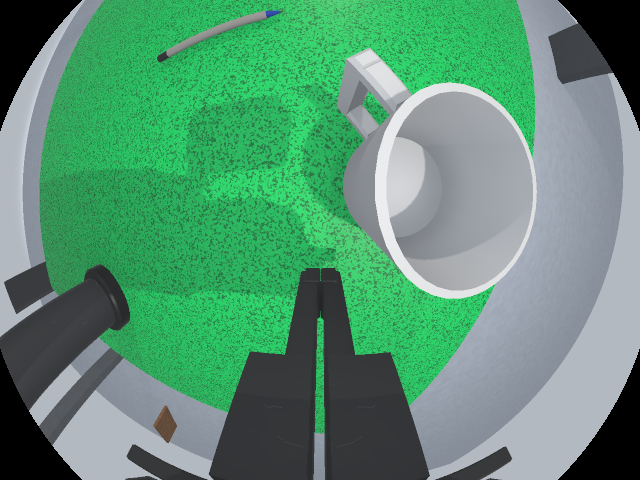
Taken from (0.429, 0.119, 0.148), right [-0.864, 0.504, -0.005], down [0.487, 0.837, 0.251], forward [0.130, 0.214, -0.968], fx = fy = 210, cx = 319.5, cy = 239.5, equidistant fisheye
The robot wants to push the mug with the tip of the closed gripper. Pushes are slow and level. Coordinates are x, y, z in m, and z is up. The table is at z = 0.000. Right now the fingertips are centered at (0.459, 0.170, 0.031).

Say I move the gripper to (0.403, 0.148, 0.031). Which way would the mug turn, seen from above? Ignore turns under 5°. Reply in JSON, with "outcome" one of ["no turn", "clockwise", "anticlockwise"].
{"outcome": "no turn"}

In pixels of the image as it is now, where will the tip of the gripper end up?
(386, 209)
